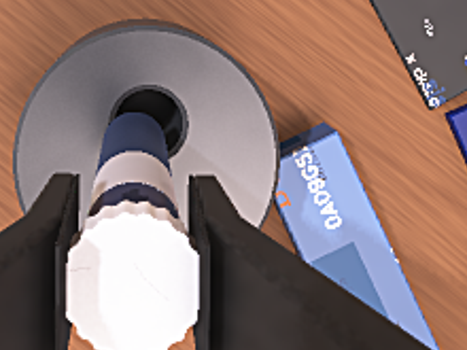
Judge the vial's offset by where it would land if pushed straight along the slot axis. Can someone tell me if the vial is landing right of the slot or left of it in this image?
It's landing left of it.
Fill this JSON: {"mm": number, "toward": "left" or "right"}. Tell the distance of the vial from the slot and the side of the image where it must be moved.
{"mm": 4.0, "toward": "right"}
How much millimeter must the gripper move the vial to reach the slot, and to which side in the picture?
4.0 mm to the right
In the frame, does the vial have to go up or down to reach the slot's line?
It has to go up in the frame.
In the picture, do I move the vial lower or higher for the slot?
Move it higher in the picture.
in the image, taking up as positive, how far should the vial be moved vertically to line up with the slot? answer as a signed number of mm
+4.8 mm
